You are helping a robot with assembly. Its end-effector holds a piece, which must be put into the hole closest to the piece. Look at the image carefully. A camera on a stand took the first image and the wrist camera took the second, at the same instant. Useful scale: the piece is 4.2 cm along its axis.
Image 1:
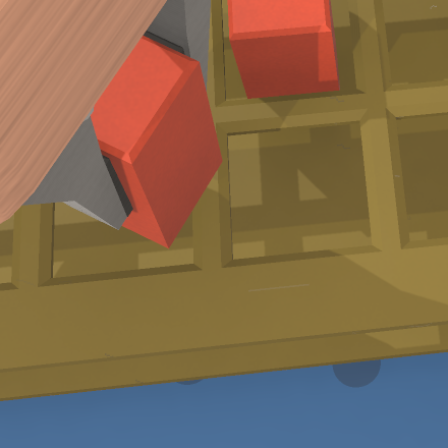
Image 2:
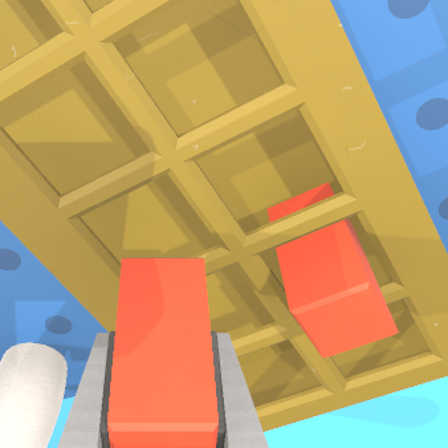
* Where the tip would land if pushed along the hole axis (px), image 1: [161, 201]
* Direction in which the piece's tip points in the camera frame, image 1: [-0.09, 0.39, 0.92]
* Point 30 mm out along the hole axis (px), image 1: [77, 140]

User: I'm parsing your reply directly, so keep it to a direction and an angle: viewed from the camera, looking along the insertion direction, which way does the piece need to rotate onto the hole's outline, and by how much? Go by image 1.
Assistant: counterclockwise 32°
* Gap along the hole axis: 9.5 mm
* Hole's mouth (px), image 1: [120, 202]
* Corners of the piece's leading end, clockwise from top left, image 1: [134, 126], [216, 165], [167, 243], [83, 202]
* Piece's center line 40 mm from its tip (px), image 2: [163, 446]
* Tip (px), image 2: [163, 282]

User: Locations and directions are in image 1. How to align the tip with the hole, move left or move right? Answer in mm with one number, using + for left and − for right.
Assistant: 8.2

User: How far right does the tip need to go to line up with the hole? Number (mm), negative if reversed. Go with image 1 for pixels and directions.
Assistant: -8.2
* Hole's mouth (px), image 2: [150, 235]
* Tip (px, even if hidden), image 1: [150, 183]
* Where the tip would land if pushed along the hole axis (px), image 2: [164, 256]

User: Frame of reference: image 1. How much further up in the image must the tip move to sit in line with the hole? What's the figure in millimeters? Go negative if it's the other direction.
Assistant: -0.3
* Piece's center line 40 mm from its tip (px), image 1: [111, 87]
